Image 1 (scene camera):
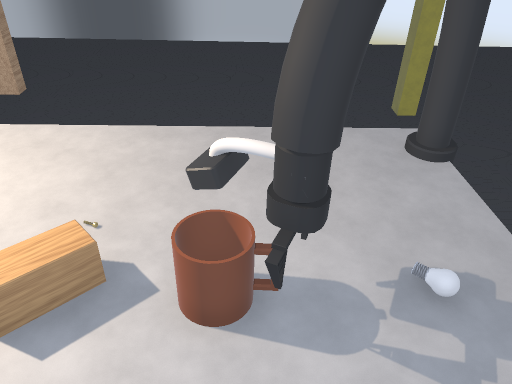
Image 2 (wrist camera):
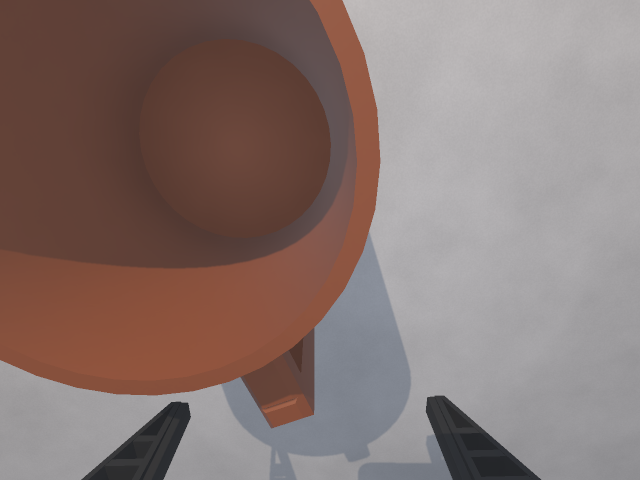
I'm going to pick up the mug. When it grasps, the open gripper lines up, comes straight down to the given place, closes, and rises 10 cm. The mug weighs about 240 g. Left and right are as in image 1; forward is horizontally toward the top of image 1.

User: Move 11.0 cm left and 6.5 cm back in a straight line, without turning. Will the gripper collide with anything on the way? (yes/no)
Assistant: yes
